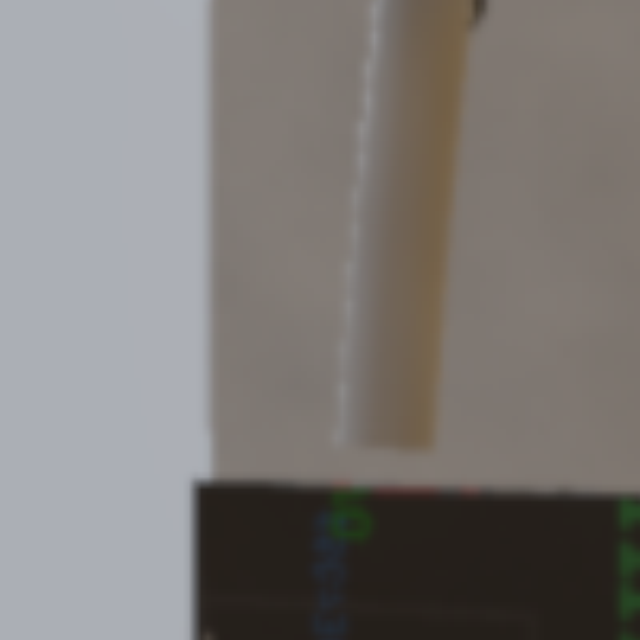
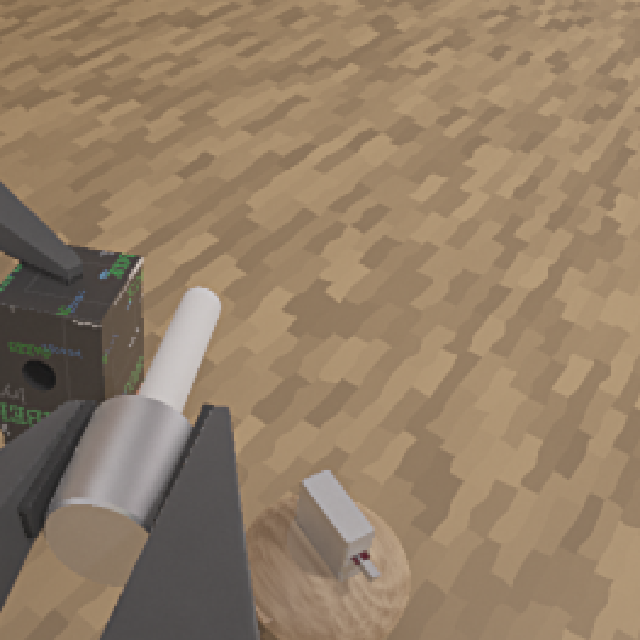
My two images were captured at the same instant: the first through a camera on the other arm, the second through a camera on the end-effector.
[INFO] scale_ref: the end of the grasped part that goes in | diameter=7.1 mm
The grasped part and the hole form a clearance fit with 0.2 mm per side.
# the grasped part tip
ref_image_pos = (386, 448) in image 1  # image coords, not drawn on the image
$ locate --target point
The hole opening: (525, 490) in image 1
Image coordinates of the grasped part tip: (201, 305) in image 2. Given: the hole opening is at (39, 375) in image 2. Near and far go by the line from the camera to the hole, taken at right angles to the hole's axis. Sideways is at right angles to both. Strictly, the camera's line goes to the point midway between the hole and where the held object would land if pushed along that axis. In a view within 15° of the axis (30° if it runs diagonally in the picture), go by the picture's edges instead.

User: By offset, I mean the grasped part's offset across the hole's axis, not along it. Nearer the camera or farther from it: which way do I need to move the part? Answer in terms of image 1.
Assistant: Nearer the camera.
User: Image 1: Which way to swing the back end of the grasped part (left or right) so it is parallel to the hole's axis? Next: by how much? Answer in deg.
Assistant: Left, 2°
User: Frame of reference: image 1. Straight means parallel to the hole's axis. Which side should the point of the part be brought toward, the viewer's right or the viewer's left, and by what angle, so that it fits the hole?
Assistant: The viewer's right, 2°
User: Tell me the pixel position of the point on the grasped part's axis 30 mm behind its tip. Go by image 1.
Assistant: (422, 24)
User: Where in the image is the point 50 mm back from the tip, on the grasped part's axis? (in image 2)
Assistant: (117, 506)
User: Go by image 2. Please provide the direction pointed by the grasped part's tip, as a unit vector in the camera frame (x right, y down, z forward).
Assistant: [0.02, -0.46, 0.89]
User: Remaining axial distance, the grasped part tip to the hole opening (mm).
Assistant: 2.4 mm
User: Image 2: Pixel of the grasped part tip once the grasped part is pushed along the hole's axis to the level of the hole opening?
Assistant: (204, 298)
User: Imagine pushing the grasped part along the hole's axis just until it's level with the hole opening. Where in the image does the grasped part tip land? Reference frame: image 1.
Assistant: (385, 483)
